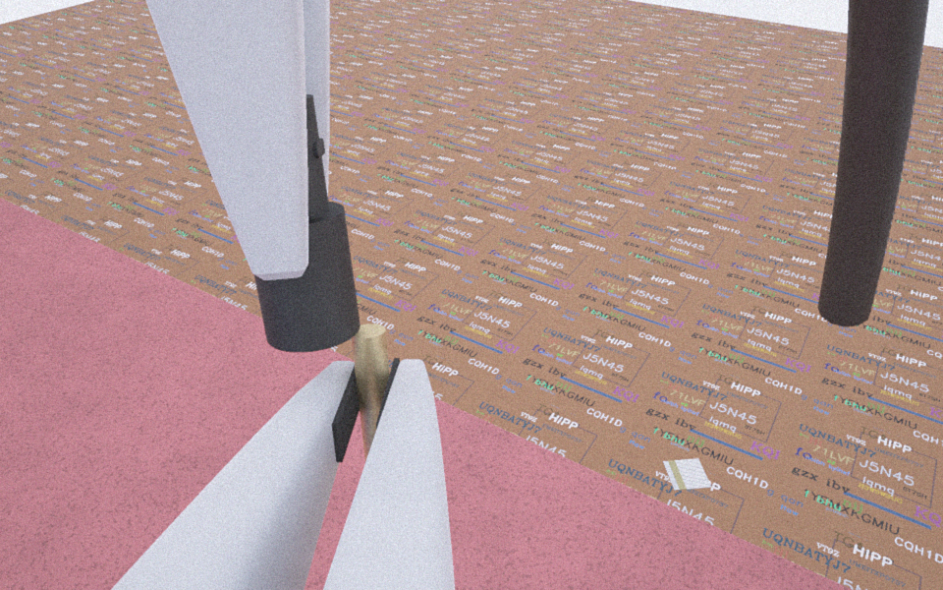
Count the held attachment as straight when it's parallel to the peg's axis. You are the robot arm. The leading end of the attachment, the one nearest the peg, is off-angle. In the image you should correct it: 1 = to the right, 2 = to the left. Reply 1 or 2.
2
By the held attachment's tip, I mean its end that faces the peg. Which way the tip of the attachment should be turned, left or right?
It should be turned to the left.
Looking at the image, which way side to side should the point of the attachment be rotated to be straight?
Left
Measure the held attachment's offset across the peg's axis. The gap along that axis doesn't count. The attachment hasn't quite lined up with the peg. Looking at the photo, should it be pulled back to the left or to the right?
It should be pulled back to the right.
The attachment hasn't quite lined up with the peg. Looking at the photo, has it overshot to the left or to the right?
It has overshot to the left.
